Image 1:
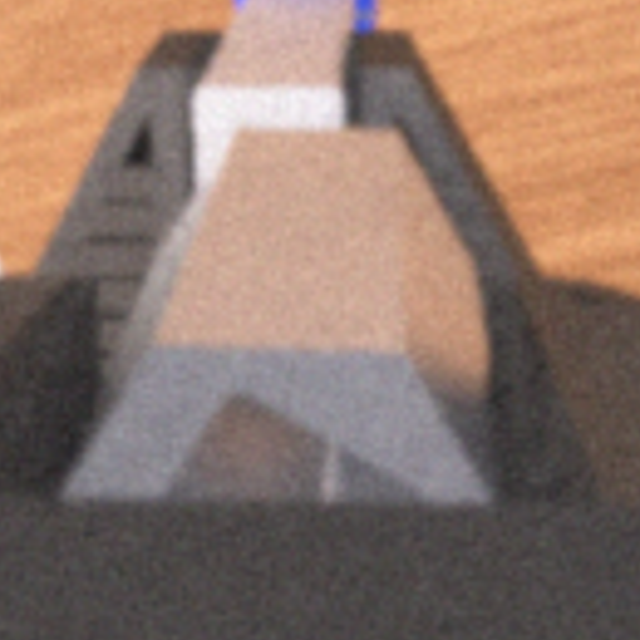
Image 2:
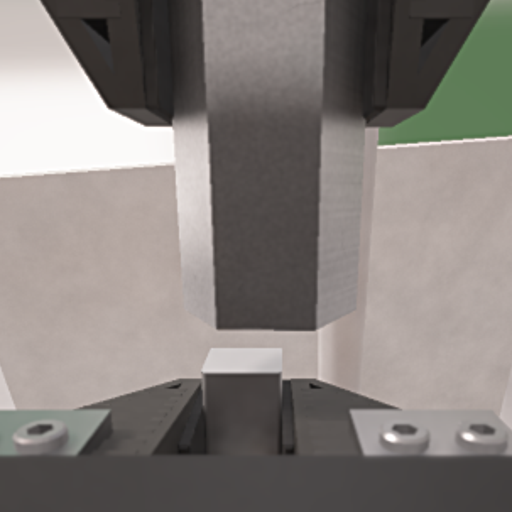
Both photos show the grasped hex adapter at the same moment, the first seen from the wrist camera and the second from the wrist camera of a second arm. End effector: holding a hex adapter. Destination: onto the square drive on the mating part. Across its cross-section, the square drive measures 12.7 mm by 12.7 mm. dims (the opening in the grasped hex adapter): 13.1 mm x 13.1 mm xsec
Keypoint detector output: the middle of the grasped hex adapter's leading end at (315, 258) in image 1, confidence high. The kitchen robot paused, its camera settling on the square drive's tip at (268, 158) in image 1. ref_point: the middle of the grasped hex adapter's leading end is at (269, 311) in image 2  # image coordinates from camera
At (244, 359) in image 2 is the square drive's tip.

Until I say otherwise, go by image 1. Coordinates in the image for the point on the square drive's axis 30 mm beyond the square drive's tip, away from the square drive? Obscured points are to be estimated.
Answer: (234, 284)
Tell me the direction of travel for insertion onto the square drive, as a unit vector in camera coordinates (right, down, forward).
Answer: [0.03, -0.31, 0.95]
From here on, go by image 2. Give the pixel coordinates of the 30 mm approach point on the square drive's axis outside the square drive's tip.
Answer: (239, 168)
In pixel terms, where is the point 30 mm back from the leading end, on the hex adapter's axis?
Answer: (268, 87)
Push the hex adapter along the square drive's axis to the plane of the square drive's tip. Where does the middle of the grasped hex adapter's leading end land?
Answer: (270, 371)
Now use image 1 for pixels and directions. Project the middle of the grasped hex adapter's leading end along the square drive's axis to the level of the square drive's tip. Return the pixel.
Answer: (320, 220)
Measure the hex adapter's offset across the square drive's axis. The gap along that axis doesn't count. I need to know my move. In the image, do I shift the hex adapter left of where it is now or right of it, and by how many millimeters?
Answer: Left of it, 5.5 mm
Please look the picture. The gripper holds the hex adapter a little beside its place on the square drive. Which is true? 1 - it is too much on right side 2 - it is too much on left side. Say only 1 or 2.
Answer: 1
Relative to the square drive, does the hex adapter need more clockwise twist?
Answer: No.
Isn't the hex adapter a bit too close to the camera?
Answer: No
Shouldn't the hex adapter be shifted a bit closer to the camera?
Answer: Yes
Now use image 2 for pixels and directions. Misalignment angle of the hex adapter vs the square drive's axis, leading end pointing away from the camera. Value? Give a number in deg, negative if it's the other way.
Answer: 0
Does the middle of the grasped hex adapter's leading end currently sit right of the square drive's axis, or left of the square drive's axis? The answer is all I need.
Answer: Right
